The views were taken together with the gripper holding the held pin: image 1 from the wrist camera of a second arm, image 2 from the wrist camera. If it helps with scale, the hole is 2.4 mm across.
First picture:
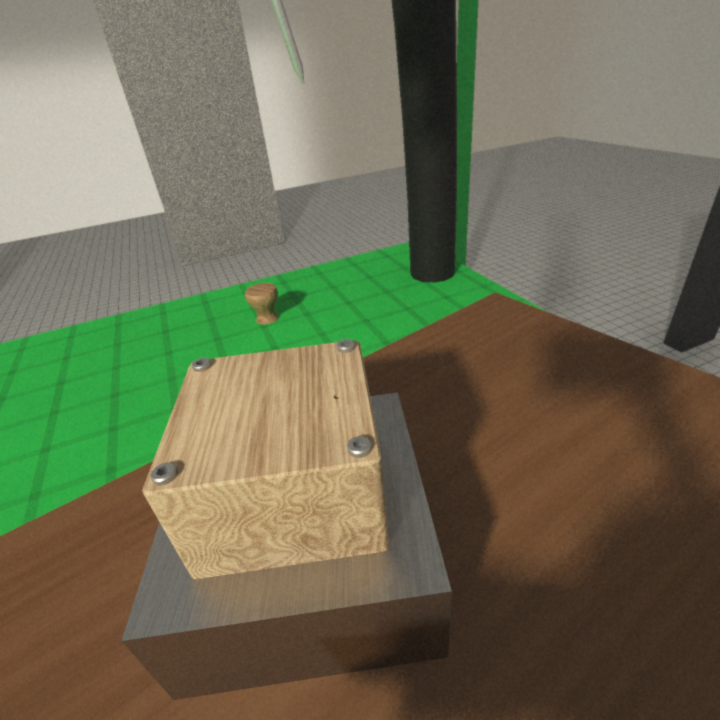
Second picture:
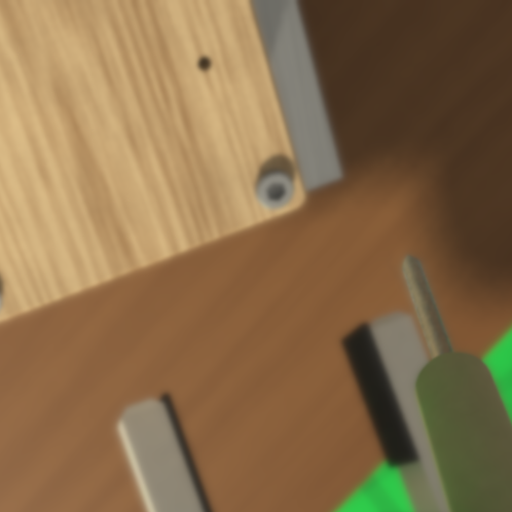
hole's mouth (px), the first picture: (337, 396)
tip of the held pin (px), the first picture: (303, 84)
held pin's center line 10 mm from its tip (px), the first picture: (284, 26)
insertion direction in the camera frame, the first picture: [0.09, 0.81, 0.58]
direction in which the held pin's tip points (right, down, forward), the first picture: [0.30, 0.81, 0.50]
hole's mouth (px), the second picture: (204, 63)
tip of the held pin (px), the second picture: (407, 255)
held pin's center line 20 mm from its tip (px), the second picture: (437, 339)
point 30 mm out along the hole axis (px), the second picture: (250, 115)
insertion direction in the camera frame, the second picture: [-0.23, -0.47, 0.85]
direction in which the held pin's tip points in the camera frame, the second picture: [0.00, -0.47, 0.88]
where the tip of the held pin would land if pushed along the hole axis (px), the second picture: (224, 60)
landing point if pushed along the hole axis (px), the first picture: (347, 396)
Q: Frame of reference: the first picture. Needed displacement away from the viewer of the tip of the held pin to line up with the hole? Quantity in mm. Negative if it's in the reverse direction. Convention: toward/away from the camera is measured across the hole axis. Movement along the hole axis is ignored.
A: 0.7
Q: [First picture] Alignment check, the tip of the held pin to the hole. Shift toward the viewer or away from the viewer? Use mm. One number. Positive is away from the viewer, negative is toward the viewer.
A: 0.7
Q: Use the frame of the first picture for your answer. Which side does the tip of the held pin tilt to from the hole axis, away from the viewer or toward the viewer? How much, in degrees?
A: 5.1° toward
